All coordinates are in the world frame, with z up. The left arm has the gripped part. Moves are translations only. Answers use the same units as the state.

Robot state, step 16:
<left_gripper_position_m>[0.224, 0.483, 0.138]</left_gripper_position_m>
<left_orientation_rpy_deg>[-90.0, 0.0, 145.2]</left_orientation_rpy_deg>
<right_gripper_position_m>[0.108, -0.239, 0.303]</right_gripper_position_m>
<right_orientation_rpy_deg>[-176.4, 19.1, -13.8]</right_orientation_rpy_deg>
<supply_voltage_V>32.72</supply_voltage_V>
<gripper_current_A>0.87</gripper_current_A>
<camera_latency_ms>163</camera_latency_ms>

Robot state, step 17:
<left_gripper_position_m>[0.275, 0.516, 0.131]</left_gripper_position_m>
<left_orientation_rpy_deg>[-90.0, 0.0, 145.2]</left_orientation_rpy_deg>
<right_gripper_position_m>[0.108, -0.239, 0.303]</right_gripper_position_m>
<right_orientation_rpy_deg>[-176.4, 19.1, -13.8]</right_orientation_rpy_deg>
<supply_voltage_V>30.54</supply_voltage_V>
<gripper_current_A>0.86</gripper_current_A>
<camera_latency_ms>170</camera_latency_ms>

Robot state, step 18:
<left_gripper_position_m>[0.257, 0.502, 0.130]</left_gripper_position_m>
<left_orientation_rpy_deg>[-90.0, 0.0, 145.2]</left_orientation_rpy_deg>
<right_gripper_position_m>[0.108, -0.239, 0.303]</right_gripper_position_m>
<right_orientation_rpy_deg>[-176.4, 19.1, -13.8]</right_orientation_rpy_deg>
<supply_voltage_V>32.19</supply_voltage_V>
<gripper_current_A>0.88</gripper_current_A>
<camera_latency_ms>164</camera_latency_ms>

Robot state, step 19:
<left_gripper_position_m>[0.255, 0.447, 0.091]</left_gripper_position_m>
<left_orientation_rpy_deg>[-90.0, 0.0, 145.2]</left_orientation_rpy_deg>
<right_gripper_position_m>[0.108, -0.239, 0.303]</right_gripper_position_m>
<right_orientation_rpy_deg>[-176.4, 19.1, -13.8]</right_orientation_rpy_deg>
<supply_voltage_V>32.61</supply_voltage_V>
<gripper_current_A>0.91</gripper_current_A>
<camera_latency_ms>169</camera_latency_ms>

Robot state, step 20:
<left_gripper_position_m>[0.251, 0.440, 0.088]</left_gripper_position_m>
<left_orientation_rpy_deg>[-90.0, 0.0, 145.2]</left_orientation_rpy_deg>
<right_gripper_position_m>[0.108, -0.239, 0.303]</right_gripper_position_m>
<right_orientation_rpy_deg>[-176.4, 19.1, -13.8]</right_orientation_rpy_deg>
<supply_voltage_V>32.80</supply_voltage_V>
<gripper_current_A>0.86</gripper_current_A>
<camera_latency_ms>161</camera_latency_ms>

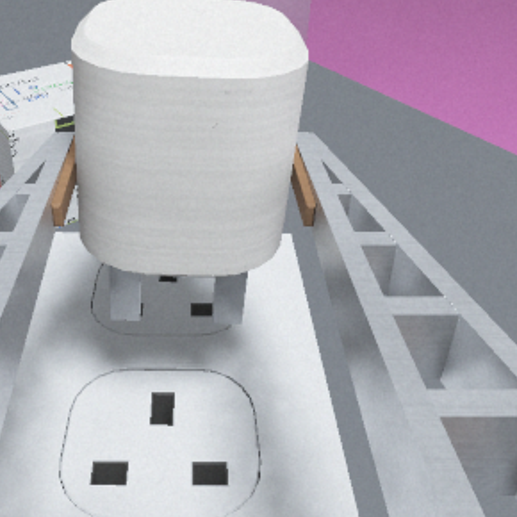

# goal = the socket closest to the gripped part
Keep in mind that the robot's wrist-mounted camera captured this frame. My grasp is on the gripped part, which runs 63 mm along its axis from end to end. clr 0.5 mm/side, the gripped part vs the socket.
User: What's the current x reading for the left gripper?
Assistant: 0.251 m

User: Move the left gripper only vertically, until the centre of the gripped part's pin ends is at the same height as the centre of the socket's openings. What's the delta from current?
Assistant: [0.000, 0.000, -0.030]

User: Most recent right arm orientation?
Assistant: [-176.4, 19.1, -13.8]

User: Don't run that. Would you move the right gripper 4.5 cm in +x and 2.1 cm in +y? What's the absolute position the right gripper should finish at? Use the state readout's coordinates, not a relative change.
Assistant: [0.153, -0.218, 0.303]
